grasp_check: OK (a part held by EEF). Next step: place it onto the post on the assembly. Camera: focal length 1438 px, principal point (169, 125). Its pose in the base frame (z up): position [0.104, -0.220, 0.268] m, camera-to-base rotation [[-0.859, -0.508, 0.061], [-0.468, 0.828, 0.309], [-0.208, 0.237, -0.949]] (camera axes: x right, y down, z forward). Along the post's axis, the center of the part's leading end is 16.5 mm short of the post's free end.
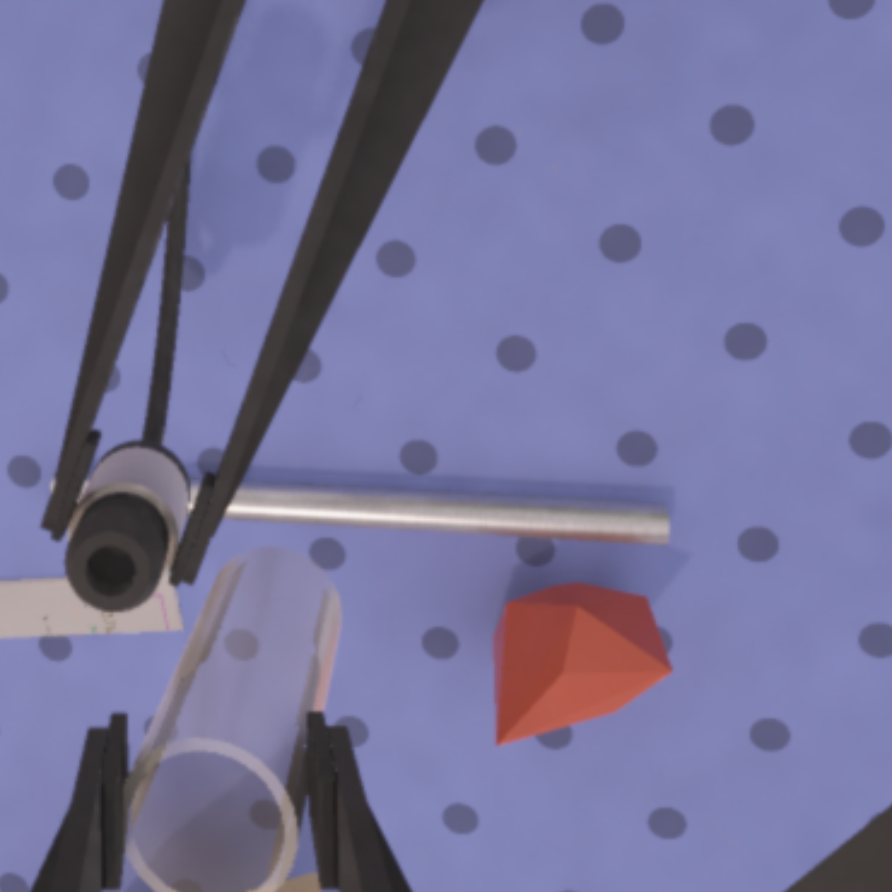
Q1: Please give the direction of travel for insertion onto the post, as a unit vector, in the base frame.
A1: [0.00, 0.27, -0.96]

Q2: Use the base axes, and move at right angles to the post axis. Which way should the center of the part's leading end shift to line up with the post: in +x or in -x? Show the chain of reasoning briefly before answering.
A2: Move right ≈ -23.3 mm, along [-0.94, -0.33, -0.09]
Move away from the camera ≈ 4.7 mm, along [-0.34, 0.90, 0.26]
x: -23.3 × -0.94 + 4.7 × -0.34 = 20.3 mm
So: +x

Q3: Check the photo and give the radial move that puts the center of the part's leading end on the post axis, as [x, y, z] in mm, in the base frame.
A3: [20.3, 12.0, 3.4]

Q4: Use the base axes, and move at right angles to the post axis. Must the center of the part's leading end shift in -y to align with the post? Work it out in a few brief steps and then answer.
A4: Move right ≈ -23.3 mm, along [-0.94, -0.33, -0.09]
Move away from the camera ≈ 4.7 mm, along [-0.34, 0.90, 0.26]
y: -23.3 × -0.33 + 4.7 × 0.9 = 11.9 mm
So: No

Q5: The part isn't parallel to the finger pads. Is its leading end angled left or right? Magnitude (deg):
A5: Right, 10°

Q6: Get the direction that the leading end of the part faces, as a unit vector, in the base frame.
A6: [-0.07, 0.15, -0.99]

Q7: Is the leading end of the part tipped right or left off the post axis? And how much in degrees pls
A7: Right, 6°

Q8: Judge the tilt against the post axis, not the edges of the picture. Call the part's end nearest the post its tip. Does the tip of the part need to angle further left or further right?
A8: Further left

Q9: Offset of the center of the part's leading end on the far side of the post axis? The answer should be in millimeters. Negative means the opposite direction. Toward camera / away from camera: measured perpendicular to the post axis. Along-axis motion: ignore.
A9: -4.7

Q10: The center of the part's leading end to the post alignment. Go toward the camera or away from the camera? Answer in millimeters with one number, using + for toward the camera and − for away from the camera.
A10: -4.7

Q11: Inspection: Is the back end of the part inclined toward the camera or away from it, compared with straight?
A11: The back end is inclined 5° away from the camera.
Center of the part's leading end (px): (275, 610)
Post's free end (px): (110, 571)
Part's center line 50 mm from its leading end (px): (210, 813)
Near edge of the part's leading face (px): (286, 547)
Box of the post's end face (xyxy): [71, 531, 149, 610]
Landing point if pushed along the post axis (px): (275, 572)
